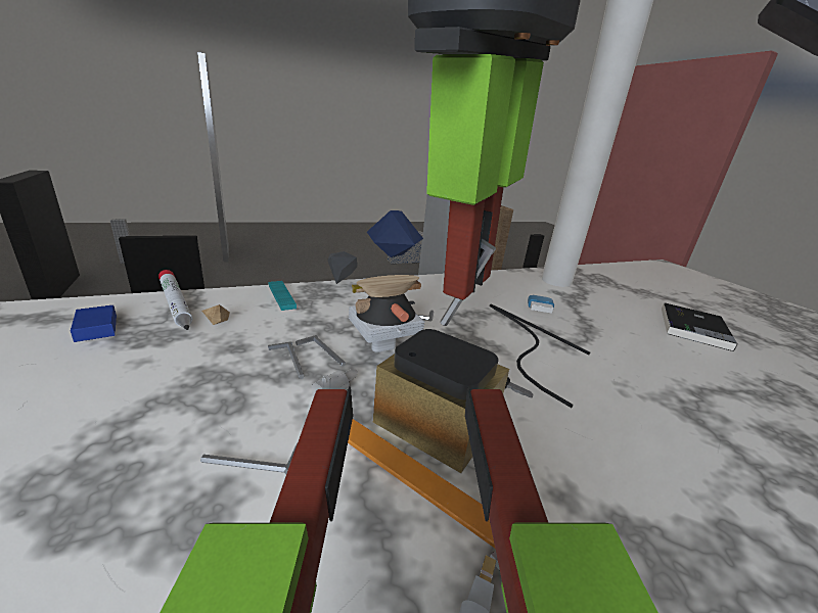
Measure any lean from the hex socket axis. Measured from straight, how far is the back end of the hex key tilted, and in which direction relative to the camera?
6°, toward the camera

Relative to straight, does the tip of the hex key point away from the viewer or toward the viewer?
away

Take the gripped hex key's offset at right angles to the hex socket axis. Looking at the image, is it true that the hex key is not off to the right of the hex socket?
No

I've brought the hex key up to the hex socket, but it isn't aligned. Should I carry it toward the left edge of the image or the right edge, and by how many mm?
The left edge, 15.6 mm

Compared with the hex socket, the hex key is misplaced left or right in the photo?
Right

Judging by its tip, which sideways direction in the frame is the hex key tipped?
Left

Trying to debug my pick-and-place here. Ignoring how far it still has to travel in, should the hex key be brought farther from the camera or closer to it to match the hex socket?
Farther

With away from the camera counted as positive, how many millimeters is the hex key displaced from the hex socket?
-9.5 mm
